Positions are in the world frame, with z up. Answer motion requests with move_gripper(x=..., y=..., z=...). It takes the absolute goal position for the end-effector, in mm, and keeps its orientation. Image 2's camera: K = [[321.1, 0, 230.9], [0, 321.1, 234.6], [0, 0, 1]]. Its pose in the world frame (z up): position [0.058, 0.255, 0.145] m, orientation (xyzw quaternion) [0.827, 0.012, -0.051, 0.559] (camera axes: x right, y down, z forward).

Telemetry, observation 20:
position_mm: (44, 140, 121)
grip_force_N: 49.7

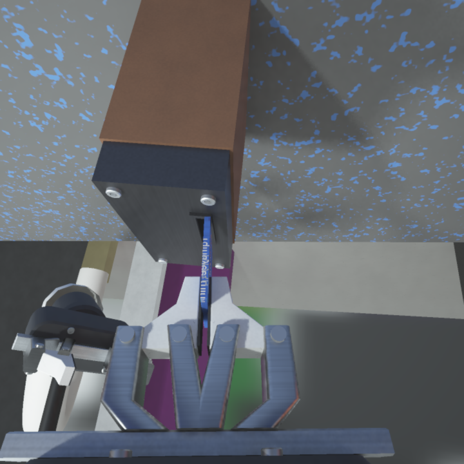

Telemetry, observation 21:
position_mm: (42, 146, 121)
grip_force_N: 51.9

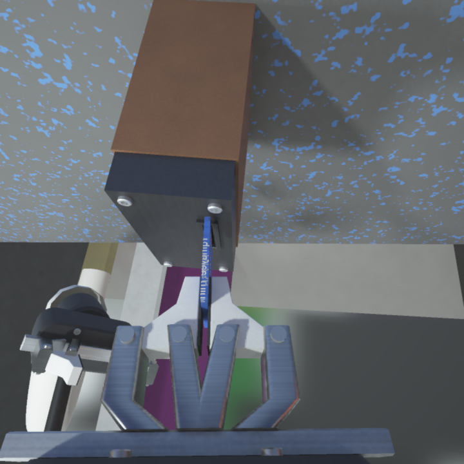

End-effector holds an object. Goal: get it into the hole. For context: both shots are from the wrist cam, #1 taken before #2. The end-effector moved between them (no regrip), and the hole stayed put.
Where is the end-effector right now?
(42, 146, 121)

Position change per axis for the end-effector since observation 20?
(-2, 6, 0)
